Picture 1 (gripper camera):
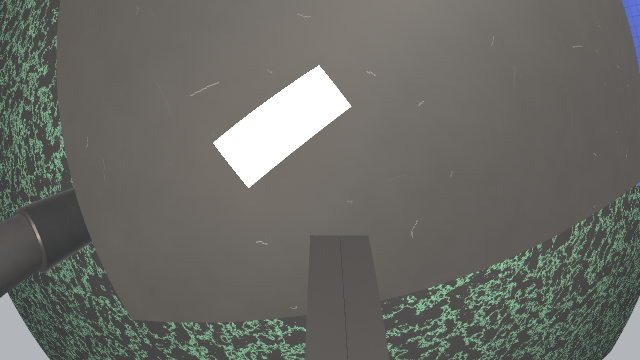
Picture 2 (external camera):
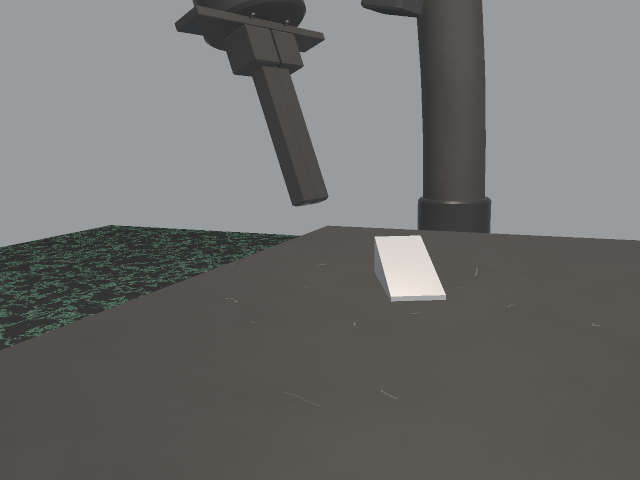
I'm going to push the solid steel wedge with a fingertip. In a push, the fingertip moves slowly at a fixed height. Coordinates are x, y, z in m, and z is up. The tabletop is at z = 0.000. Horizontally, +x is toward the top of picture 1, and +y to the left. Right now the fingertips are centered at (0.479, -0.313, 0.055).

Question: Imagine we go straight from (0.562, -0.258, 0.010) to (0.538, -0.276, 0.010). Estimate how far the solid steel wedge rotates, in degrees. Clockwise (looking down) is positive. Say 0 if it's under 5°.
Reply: 32
